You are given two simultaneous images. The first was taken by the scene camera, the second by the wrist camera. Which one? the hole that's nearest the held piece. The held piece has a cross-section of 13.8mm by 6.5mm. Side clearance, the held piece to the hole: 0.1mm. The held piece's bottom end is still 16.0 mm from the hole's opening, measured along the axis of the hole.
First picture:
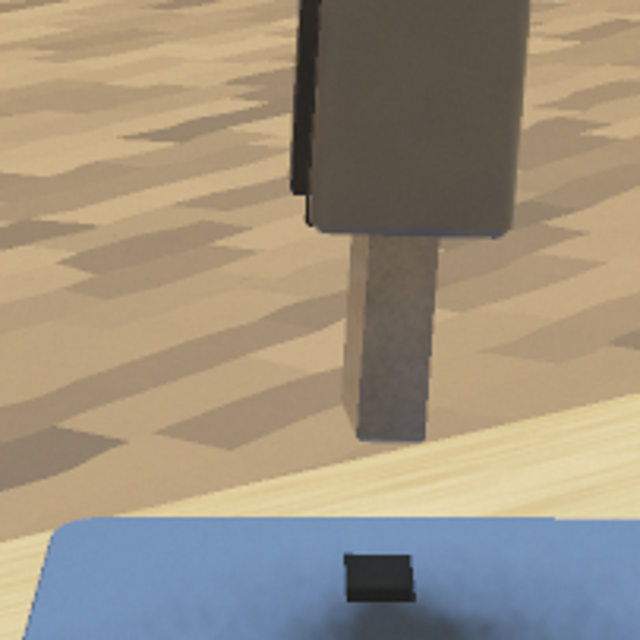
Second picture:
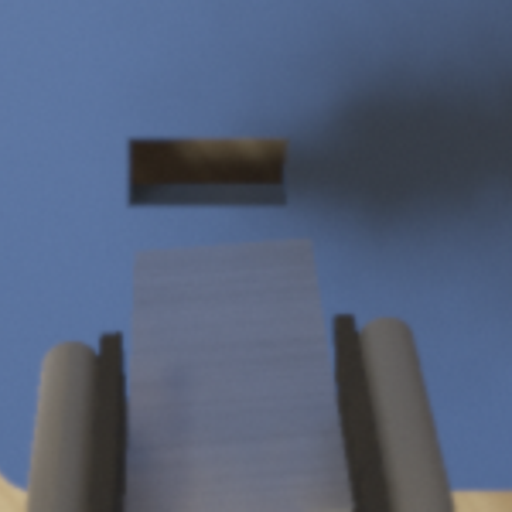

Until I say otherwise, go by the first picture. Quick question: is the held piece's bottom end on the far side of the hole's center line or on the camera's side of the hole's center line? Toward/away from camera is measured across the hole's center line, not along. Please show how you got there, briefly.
The first picture: tip at (381, 424), hole at (379, 577)
The second picture: tip at (224, 278), hole at (208, 172)
Let g be the gap along the axis, d the offset away from the first picture's camera, and s the offset to the right in the first picture
s ≈ 0.1 mm
In the first picture it looks 14.8 mm out along the axis: 0.94 g + 0.33 d = 14.8
In the second picture it looks 0.8 mm across the axis (right is positive): -0.99 d + 0.12 s = 0.8
Solving: g = 16.0 mm, d = -0.8 mm
=> camera's side
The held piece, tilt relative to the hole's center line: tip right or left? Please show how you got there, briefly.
Tip at (381, 424)
10 mm back along its center line: (388, 323)
If it were straight, that would be at (382, 323)
The difference has a component of 5.6 px right
At about 10.54 px/mm, that's 5.6 / 10.54 = 0.5 mm
Its rear end leans asin(0.5 / 10) = 3° that way, so its tip points left
=> left
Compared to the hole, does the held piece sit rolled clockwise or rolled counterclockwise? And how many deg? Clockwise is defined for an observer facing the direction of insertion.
5° counterclockwise
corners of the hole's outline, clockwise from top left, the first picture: (343, 554), (410, 554), (416, 601), (346, 601)
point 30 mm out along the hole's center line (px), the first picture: (382, 280)
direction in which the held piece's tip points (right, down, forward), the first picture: [-0.03, 0.96, 0.29]
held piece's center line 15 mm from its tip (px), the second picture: (231, 393)
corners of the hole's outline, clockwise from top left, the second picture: (128, 137), (289, 138), (286, 206), (127, 206)
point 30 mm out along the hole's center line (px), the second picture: (222, 395)
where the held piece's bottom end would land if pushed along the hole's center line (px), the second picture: (217, 172)
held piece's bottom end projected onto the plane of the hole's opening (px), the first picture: (379, 580)
